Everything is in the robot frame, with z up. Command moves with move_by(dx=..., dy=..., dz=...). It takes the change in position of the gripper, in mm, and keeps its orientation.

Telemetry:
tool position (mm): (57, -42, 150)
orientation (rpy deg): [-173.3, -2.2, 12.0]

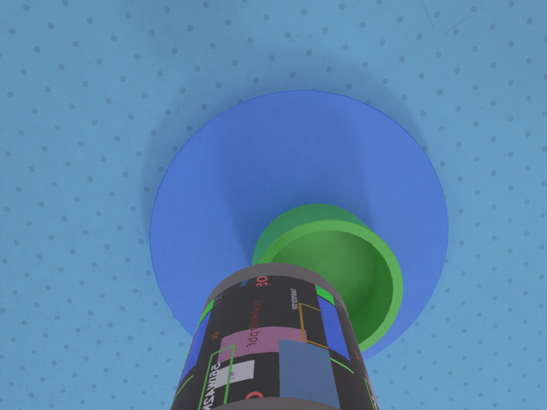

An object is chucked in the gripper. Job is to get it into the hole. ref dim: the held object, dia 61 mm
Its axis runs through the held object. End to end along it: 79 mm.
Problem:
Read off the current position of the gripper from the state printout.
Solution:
(57, -42, 150)
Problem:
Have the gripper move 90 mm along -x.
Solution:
move_by(dx=-90, dy=0, dz=0)
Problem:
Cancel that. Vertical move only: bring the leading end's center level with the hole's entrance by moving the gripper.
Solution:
move_by(dx=0, dy=0, dz=-30)
